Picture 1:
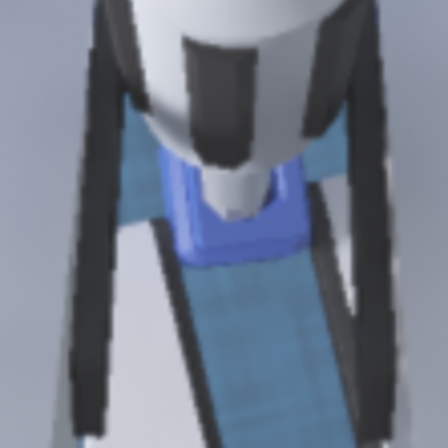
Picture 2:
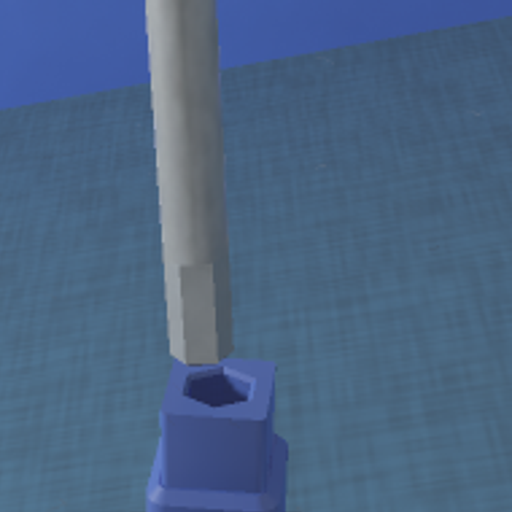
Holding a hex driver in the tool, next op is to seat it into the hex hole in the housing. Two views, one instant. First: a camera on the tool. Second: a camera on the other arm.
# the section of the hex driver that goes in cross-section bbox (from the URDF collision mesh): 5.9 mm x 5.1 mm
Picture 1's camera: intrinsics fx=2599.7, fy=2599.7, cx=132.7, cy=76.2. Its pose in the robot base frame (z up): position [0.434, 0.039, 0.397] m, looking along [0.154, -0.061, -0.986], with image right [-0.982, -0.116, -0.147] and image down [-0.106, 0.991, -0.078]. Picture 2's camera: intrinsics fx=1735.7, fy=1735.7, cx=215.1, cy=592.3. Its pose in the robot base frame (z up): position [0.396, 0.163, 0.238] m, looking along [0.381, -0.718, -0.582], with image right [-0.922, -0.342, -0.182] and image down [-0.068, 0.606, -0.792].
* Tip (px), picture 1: (236, 192)
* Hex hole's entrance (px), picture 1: (247, 182)
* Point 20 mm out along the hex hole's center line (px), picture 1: (268, 168)
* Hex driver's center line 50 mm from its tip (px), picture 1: (237, 94)
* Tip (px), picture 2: (202, 355)
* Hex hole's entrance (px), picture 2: (219, 386)
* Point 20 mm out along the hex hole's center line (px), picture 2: (221, 189)
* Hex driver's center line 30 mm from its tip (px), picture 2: (182, 26)
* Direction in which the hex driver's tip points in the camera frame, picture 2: [0.05, 0.85, 0.53]
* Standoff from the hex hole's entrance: 4 mm
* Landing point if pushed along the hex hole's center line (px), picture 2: (202, 390)
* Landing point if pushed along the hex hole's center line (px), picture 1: (232, 194)

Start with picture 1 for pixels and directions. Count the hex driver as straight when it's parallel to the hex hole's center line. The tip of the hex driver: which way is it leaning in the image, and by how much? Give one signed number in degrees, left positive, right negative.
-4.6°

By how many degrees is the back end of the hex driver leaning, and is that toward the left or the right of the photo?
4.6°, toward the left.

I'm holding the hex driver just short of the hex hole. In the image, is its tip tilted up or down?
Down

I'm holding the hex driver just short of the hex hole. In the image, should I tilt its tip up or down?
Up

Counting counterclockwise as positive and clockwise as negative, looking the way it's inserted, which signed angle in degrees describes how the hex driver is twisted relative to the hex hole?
-23.4°

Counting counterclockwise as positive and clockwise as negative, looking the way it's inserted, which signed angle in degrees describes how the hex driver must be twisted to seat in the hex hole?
23.4°

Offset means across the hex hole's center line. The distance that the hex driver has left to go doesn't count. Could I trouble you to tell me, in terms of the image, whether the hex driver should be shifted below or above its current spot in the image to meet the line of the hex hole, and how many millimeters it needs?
Above, 1 mm

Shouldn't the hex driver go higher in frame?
Yes
